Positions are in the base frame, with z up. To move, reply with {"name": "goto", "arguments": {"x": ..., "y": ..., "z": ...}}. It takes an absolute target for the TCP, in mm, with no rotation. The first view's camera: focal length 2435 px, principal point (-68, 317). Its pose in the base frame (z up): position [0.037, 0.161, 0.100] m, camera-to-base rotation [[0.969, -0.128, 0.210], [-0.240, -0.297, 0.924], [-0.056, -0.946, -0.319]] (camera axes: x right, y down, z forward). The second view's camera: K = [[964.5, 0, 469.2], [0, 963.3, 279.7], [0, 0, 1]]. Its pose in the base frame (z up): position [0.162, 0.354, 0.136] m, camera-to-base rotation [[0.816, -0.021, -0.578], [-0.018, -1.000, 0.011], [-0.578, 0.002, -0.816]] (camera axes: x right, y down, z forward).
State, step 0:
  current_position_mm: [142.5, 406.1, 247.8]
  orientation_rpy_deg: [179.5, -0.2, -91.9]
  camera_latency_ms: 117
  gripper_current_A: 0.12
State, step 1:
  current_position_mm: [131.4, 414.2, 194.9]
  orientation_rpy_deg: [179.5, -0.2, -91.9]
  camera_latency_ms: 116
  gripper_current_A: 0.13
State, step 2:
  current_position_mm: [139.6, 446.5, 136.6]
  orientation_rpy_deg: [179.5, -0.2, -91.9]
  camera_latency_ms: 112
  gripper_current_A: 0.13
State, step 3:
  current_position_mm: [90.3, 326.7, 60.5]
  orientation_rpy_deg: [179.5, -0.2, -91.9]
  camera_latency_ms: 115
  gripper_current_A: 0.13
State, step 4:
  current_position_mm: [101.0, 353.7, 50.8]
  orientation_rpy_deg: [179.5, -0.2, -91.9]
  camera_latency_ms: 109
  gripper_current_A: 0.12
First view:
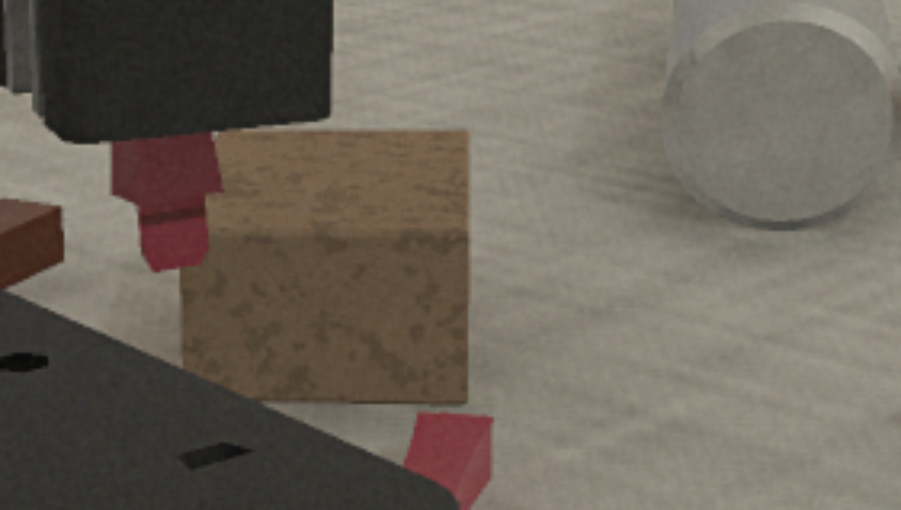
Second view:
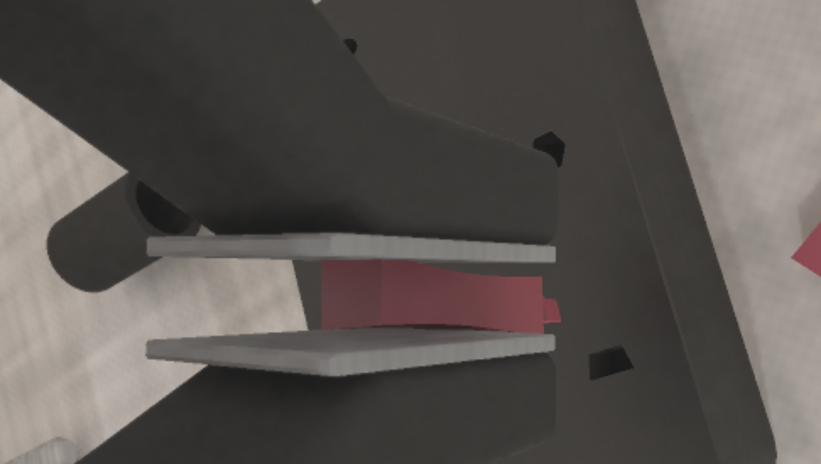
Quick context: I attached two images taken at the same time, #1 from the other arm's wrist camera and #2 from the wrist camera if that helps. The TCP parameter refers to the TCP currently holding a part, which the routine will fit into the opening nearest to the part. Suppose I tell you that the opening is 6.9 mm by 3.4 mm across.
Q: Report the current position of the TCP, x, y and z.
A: [101.0, 353.7, 50.8]
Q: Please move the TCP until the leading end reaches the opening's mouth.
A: {"name": "goto", "arguments": {"x": 101.7, "y": 346.7, "z": 35.8}}
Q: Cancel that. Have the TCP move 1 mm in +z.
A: {"name": "goto", "arguments": {"x": 101.0, "y": 353.7, "z": 51.8}}
